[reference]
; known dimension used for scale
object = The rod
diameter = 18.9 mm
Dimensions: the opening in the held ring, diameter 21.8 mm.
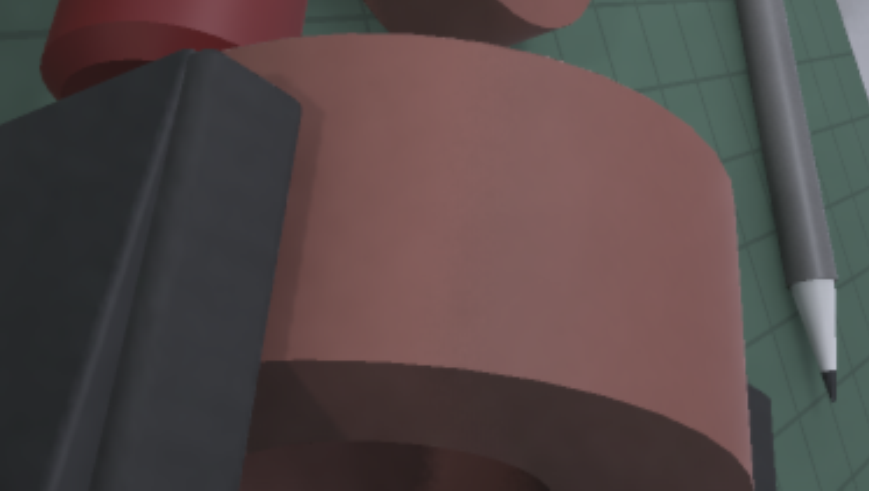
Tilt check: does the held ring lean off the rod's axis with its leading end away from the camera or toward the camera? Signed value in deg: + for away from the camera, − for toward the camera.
1
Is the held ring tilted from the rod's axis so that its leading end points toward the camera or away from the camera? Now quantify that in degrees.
1° away
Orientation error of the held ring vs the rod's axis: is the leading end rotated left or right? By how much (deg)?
0°
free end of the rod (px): [161, 111]
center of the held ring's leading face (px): [412, 209]
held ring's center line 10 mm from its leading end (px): [400, 340]
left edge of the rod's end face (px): [60, 97]
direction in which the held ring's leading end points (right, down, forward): [0.02, -0.79, 0.62]
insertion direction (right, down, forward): [0.03, -0.79, 0.61]
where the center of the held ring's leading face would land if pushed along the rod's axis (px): [420, 132]
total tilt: 1°
